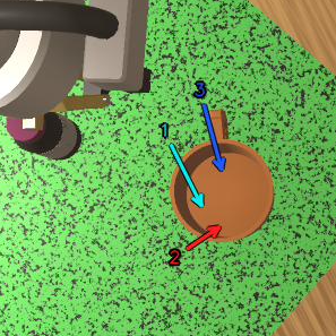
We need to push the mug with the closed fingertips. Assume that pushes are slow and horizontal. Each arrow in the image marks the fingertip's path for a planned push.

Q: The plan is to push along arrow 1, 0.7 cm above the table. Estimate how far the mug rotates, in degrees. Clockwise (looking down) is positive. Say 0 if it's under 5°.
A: -36
